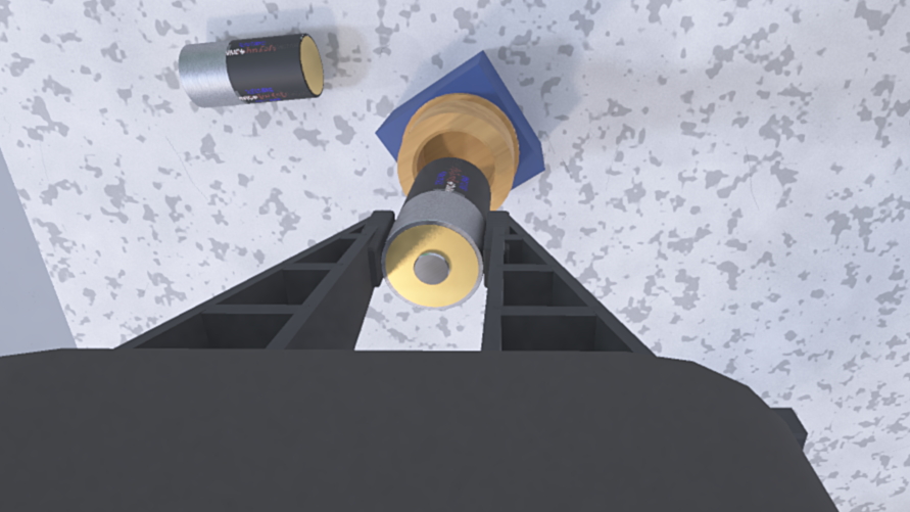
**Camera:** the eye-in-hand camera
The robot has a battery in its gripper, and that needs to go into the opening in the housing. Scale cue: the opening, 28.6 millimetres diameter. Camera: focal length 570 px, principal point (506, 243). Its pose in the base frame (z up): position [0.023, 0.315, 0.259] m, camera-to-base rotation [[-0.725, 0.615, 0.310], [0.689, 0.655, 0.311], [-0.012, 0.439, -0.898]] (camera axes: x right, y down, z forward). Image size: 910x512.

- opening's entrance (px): (455, 171)
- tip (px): (451, 194)
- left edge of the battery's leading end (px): (413, 183)
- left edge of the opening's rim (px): (417, 160)
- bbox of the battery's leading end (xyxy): [412, 156, 491, 230]
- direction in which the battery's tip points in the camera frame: [0.01, -0.44, 0.90]
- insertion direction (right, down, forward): [0.01, -0.44, 0.90]
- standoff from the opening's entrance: 21 mm
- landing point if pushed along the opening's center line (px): (457, 174)
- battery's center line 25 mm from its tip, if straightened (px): (443, 226)
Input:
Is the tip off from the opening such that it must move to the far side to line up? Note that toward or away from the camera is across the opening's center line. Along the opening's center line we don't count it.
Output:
no
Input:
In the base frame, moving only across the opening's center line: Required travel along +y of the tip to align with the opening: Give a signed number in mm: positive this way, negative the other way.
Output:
-1
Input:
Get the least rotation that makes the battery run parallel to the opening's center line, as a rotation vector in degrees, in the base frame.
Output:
[0, 0, 0]
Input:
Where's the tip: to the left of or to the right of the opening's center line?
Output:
right
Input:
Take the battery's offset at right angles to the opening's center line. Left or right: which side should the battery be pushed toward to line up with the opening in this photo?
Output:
left
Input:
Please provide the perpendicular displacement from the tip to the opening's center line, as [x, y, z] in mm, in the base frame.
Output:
[-0.3, -1.2, 0.0]
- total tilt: 0 deg
